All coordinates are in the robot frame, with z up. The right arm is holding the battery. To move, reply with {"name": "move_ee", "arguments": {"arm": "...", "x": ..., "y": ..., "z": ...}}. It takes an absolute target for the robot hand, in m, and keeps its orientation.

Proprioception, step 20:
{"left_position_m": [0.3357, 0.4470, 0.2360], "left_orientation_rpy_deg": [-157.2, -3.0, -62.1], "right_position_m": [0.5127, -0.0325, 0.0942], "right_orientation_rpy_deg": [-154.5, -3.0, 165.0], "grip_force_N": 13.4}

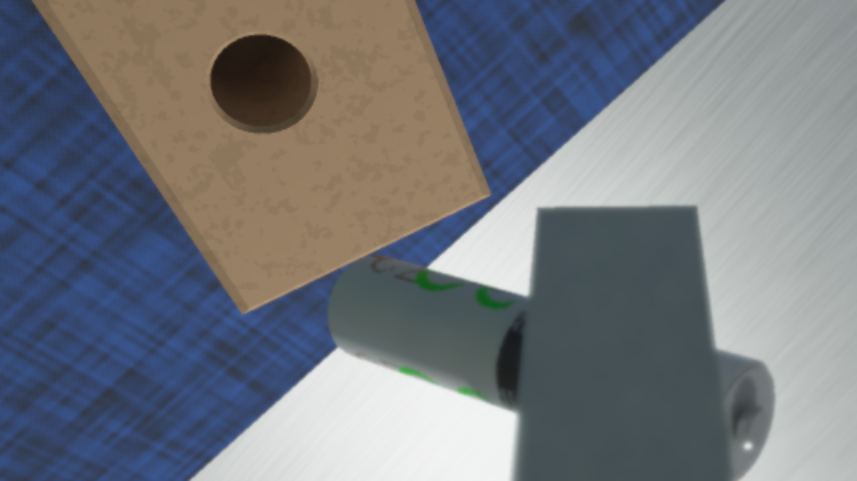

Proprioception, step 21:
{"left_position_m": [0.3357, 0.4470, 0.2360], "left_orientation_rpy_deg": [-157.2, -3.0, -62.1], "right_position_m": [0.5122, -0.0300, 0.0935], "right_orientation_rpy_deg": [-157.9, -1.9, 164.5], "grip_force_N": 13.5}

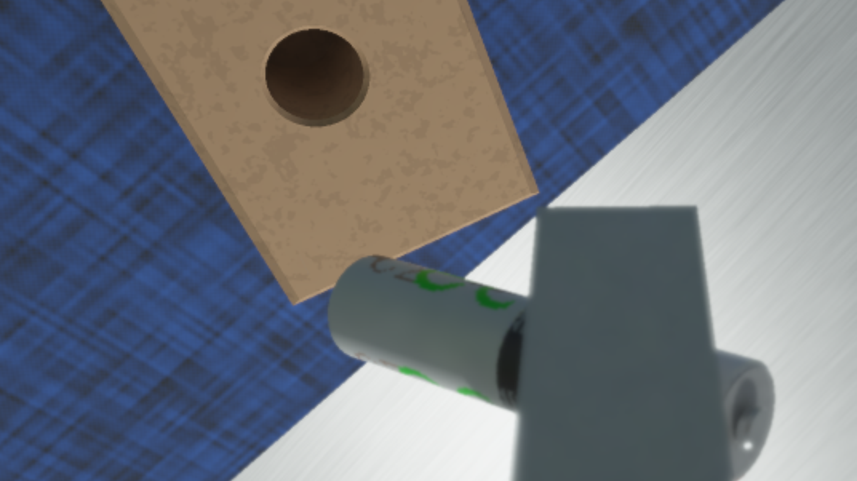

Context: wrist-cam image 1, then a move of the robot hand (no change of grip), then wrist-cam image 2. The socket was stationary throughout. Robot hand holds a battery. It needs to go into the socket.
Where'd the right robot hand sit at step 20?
[0.5127, -0.0325, 0.0942]

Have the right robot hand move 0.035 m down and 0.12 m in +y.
{"name": "move_ee", "arguments": {"arm": "right", "x": 0.5122, "y": 0.0900, "z": 0.0585}}
